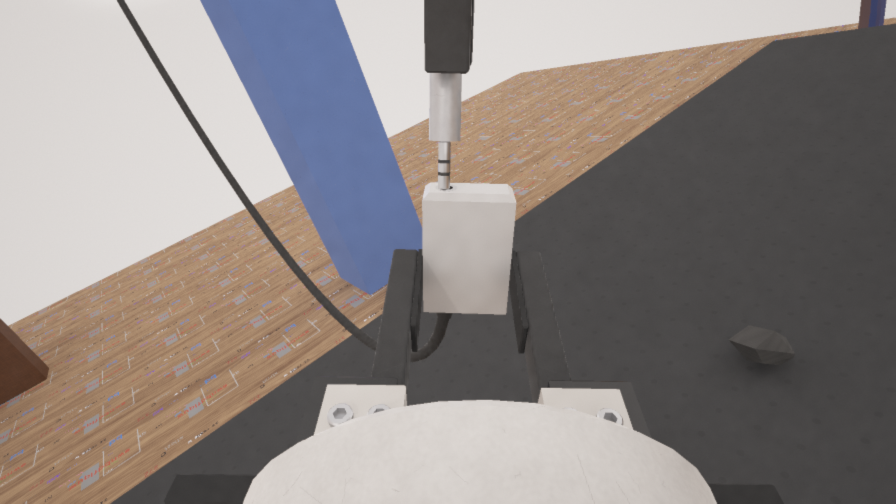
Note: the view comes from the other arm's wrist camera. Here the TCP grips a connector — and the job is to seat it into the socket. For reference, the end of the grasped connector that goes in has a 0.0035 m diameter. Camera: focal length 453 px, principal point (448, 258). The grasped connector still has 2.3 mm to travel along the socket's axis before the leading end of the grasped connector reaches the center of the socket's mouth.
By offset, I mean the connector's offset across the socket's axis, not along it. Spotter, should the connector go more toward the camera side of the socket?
No

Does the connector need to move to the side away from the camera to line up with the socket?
Yes

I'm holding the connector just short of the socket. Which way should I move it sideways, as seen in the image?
Right.

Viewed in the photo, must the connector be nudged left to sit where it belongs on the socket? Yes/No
No

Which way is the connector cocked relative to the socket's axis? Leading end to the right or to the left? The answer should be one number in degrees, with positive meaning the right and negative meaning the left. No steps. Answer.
-0.2

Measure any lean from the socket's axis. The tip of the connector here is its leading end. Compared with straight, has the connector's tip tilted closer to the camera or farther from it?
Closer to the camera.

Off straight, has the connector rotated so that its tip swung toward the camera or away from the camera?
Toward the camera

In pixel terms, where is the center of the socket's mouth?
(446, 187)

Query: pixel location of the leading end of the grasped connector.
(443, 189)

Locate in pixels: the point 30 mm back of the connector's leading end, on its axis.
(445, 79)

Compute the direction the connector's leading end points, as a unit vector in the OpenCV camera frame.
[-0.02, 0.95, 0.31]

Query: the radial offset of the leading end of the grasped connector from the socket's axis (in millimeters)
8.4 mm
